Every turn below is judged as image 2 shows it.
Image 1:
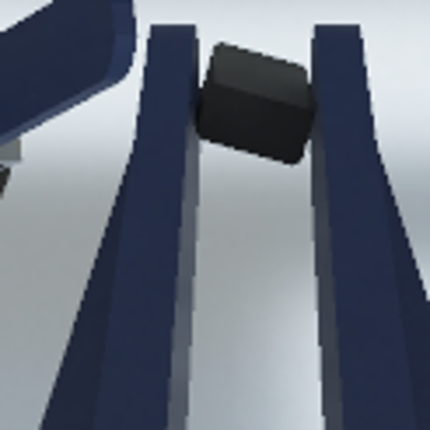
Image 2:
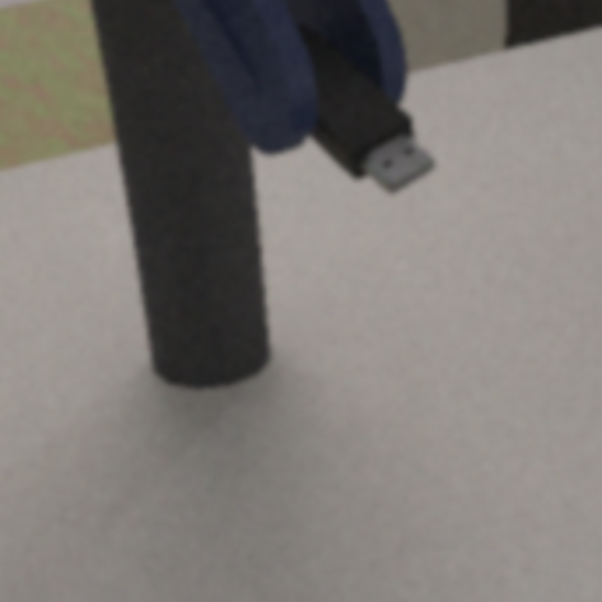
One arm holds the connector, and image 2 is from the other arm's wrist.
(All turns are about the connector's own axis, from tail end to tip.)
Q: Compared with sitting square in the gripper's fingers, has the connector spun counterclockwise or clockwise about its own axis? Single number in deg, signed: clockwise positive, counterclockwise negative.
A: -16
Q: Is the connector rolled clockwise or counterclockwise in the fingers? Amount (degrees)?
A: Counterclockwise, 16°
